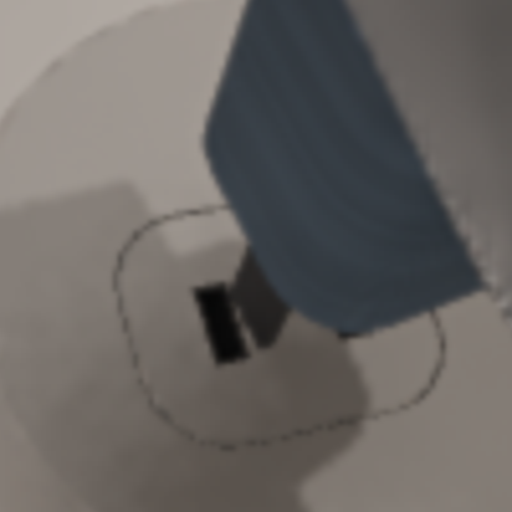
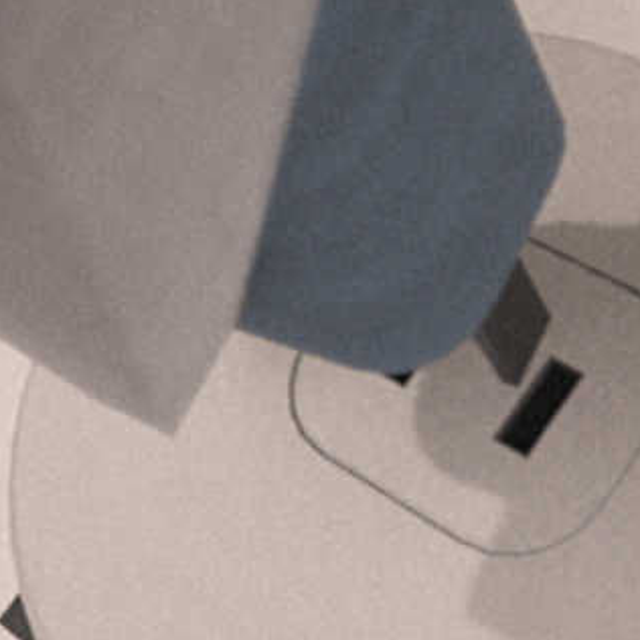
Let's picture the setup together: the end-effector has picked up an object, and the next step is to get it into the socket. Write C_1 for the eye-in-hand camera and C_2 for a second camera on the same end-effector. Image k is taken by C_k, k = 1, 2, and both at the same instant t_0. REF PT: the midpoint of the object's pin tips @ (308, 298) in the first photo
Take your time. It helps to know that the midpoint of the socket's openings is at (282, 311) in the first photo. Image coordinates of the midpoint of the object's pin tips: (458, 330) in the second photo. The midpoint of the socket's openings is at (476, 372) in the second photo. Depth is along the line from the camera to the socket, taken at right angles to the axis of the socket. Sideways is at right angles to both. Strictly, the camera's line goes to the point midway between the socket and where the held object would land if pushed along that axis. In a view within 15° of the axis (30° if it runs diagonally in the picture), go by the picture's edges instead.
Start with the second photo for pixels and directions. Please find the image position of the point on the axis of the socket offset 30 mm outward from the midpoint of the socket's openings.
(343, 175)
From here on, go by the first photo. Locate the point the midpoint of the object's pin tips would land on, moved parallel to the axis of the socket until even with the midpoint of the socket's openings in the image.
(297, 320)
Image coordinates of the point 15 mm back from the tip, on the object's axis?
(352, 215)
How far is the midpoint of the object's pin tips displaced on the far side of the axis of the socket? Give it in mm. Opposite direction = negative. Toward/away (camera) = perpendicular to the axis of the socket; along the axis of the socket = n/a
-0.2
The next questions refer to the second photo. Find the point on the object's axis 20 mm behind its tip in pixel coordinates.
(371, 199)
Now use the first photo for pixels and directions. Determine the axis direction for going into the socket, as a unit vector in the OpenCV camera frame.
[-0.40, 0.46, 0.79]
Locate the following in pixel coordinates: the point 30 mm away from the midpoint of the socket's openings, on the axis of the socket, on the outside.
(372, 134)
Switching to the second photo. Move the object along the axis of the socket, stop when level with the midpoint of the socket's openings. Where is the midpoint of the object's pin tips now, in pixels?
(474, 354)
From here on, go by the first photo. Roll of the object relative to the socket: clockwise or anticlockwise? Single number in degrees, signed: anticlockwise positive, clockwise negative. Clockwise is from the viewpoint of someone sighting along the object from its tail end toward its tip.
+10
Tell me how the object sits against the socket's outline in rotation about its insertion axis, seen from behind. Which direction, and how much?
Counterclockwise, 10 degrees
